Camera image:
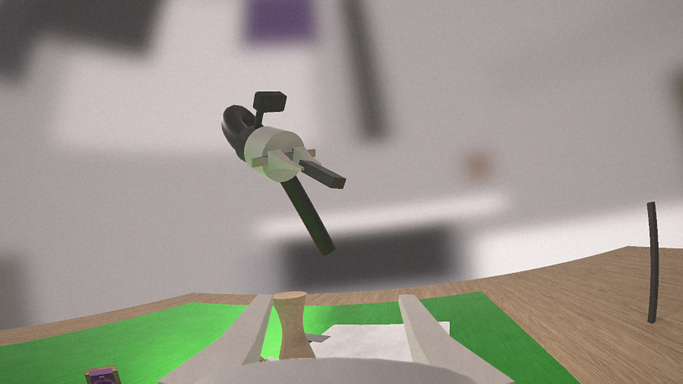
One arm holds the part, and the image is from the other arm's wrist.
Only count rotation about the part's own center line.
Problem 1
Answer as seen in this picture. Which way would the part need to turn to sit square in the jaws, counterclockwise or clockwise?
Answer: Counterclockwise

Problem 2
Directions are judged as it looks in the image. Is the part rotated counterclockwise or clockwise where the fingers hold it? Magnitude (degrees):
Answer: 15 degrees clockwise

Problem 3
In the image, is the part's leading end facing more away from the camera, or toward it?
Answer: Toward

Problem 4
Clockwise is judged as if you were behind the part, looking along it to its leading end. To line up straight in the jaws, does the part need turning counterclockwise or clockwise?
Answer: Clockwise
